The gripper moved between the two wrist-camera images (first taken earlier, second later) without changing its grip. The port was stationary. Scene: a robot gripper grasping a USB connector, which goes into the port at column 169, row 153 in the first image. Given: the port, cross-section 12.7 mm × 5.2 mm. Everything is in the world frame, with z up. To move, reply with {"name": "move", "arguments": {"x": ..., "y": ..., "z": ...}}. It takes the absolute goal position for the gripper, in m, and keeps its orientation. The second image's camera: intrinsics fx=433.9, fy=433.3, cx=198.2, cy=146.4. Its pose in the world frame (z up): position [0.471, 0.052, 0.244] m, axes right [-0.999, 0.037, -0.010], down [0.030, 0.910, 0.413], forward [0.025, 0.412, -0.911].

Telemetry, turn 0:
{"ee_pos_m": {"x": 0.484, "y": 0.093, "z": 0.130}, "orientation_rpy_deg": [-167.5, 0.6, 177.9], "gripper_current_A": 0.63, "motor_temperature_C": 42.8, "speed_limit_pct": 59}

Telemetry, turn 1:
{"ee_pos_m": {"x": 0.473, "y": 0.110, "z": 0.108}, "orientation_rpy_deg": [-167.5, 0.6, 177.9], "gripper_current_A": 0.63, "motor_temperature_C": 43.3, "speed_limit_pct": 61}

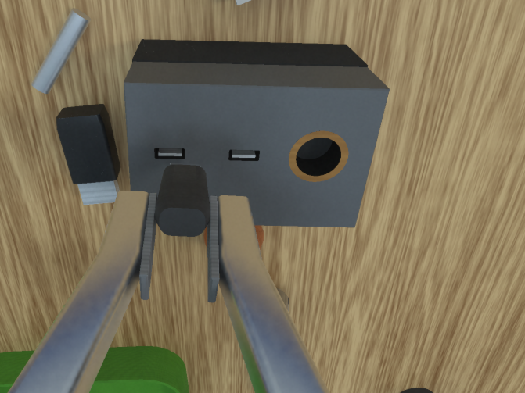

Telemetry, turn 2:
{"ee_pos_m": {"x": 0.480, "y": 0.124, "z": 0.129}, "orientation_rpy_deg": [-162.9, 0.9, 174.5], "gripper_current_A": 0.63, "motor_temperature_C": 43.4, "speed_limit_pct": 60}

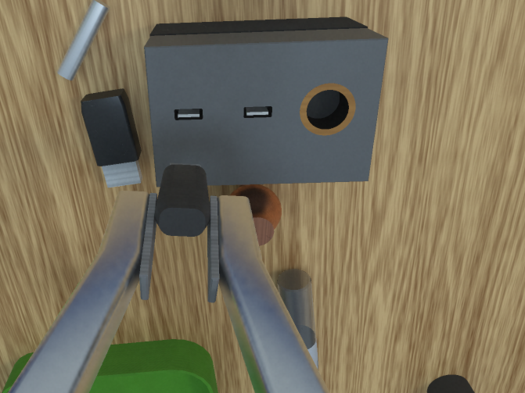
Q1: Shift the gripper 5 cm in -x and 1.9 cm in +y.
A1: {"name": "move", "arguments": {"x": 0.430, "y": 0.143, "z": 0.129}}
